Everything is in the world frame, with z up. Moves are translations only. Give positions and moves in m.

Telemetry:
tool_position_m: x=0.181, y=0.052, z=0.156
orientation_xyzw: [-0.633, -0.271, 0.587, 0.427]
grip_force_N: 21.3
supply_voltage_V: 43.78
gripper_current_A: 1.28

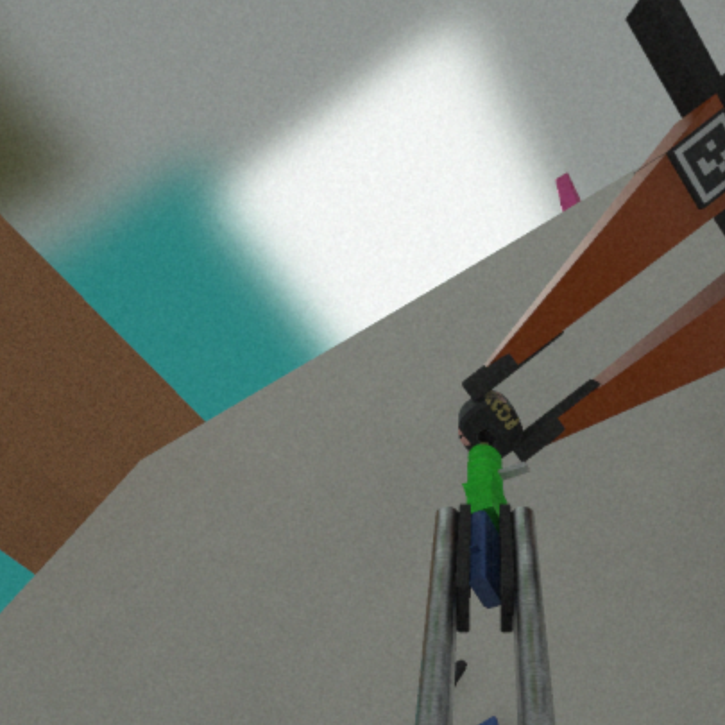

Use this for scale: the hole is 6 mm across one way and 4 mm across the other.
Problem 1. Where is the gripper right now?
x=0.181, y=0.052, z=0.156

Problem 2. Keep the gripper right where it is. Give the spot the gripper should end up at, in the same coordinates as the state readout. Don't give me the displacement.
x=0.181, y=0.052, z=0.156
